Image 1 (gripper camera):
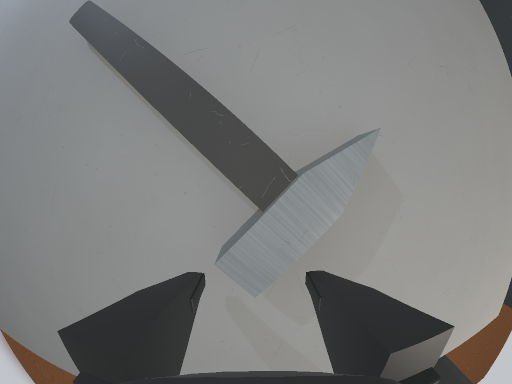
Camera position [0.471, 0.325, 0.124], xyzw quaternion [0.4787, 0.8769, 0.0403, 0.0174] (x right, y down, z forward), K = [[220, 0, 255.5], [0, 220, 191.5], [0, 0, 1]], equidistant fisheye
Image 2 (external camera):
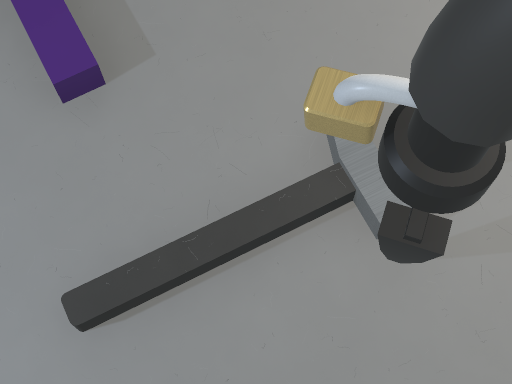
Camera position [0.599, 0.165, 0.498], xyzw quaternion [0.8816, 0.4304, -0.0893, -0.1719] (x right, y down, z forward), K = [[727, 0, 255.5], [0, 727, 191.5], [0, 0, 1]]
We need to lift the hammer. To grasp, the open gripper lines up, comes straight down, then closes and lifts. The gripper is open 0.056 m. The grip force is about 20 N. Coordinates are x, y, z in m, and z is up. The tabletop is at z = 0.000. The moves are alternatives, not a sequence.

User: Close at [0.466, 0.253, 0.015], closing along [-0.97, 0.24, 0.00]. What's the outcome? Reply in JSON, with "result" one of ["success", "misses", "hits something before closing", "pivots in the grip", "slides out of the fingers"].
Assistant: {"result": "pivots in the grip"}

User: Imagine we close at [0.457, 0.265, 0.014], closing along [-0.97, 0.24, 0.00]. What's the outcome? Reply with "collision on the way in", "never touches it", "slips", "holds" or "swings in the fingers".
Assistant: swings in the fingers
